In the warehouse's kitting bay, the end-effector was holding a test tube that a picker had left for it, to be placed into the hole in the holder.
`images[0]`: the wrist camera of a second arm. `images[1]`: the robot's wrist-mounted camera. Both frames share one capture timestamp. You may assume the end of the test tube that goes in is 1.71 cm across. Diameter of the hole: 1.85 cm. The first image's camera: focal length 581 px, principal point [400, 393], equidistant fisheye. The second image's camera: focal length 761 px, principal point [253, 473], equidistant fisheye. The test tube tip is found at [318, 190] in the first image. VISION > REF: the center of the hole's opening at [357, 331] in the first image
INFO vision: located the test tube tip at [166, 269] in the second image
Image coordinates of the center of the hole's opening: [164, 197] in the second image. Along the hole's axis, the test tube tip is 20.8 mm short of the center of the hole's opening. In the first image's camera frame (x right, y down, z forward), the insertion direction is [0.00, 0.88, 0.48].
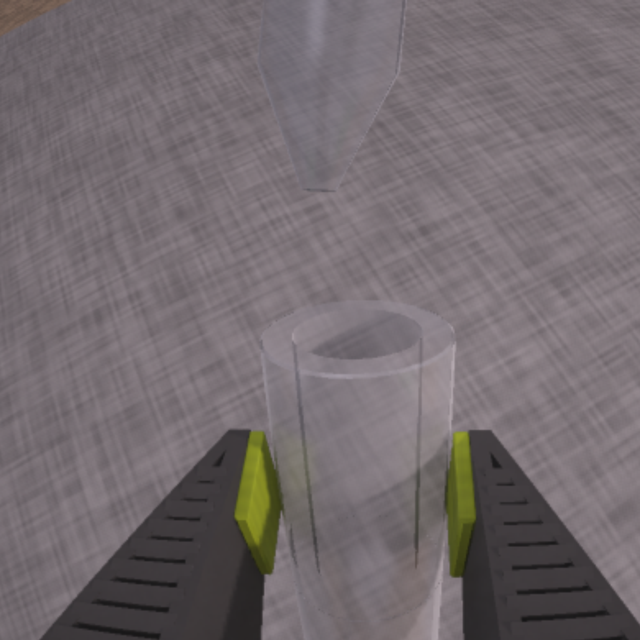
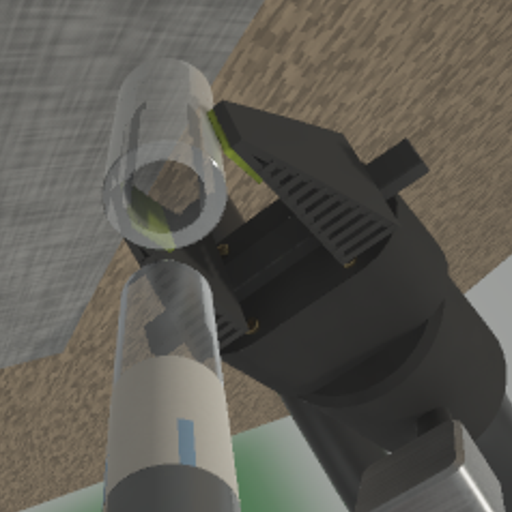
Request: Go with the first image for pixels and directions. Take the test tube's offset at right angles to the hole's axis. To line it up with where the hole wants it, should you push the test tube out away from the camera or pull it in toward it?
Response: Push out
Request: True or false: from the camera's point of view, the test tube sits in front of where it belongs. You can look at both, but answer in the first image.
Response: True
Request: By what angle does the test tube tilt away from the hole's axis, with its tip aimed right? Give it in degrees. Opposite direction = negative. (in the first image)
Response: -5.7
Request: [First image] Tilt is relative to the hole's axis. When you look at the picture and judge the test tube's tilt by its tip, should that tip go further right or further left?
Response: The tip should go further right.
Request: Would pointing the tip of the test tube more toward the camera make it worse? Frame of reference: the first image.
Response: Yes
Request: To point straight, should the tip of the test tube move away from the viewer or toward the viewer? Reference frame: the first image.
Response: away
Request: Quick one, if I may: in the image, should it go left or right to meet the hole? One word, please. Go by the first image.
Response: right
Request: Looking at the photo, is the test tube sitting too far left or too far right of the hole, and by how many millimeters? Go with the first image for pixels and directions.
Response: Too far left, 4 mm
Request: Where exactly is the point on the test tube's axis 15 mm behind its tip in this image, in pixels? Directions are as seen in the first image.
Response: [328, 70]
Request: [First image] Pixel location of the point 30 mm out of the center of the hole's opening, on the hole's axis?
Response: [352, 114]
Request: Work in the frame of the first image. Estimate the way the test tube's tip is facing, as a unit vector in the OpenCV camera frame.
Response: [-0.09, 0.92, 0.39]
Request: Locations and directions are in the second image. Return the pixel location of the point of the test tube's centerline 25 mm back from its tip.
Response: [166, 327]
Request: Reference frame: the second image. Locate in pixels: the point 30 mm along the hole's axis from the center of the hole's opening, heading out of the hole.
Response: [164, 266]
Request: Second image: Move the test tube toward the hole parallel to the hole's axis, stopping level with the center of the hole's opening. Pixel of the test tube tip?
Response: [165, 221]
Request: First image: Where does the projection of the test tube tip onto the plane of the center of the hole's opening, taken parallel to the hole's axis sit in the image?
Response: [326, 345]
